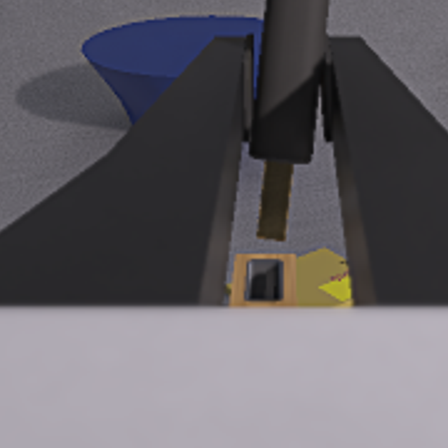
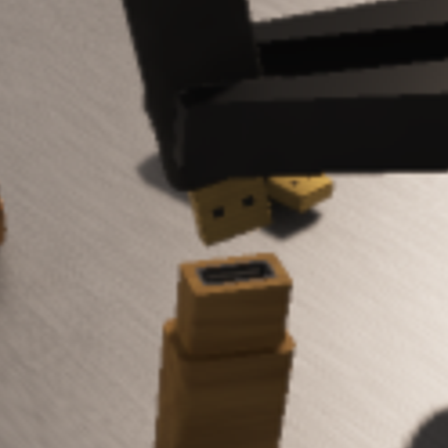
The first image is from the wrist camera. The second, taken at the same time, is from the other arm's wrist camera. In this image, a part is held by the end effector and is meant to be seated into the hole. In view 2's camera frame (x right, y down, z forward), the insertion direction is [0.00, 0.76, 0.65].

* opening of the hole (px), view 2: (235, 272)
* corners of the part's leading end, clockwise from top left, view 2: (198, 237), (264, 213), (273, 224), (206, 248)
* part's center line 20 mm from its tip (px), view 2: (211, 123)
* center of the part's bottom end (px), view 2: (235, 231)
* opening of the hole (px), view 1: (264, 279)
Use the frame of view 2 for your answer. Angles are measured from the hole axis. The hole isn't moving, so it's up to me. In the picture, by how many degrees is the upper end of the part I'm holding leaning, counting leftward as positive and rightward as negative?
16°
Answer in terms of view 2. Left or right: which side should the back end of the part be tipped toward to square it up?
Right
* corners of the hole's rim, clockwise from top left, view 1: (250, 261), (280, 261), (279, 300), (247, 300)
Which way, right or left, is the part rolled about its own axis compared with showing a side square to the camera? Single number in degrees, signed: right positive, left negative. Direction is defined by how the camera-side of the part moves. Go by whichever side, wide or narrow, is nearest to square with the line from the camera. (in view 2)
+13
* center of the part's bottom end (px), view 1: (270, 232)
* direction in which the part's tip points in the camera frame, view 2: [0.28, 0.76, 0.58]
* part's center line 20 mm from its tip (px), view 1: (285, 105)
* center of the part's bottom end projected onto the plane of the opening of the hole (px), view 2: (231, 269)
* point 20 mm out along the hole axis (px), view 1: (263, 160)
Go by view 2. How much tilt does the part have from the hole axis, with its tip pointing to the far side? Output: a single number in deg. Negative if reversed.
0
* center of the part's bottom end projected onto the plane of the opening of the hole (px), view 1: (271, 278)
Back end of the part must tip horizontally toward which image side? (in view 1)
Left
